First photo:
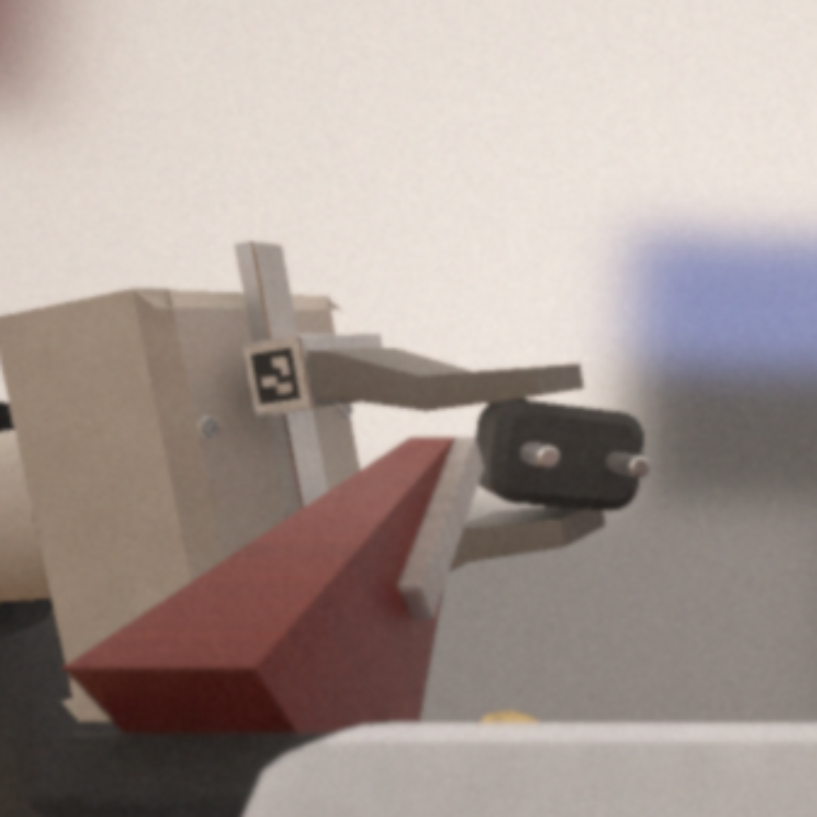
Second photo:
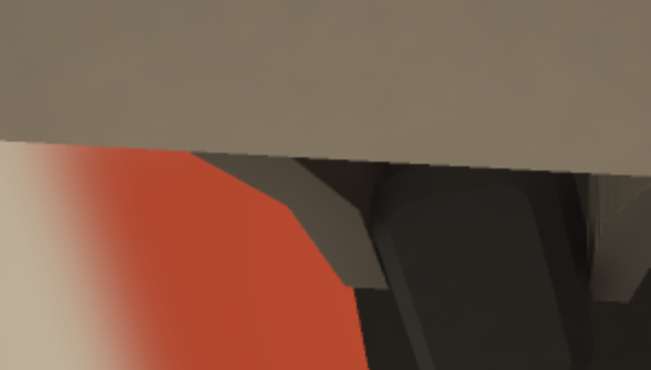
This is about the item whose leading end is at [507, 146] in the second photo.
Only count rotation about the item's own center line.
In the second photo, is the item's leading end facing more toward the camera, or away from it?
away
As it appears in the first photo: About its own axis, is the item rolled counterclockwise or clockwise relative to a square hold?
clockwise
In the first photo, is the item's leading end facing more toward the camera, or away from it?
toward
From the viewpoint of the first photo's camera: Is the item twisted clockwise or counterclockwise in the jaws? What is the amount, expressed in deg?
16° clockwise
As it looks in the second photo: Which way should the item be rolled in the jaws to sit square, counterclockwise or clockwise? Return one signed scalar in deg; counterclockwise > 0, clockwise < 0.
-16
